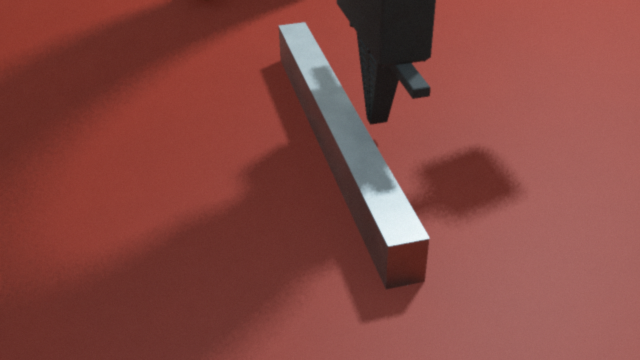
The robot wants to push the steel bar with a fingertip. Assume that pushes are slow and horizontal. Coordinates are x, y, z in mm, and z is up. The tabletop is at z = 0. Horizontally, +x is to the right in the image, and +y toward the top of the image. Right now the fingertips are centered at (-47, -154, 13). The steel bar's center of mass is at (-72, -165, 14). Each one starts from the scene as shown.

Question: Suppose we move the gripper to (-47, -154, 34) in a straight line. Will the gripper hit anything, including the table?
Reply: No.

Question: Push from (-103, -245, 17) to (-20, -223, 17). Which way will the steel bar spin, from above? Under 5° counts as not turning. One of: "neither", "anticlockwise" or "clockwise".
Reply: anticlockwise

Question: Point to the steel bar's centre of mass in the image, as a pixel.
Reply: (336, 127)

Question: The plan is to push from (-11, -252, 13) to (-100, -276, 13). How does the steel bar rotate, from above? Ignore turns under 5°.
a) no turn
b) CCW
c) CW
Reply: c

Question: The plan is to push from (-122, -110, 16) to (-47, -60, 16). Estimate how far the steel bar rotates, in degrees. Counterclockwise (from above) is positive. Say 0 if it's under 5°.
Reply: -25

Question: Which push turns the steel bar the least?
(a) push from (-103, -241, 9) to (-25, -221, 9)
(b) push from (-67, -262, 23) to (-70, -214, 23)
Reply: (b)
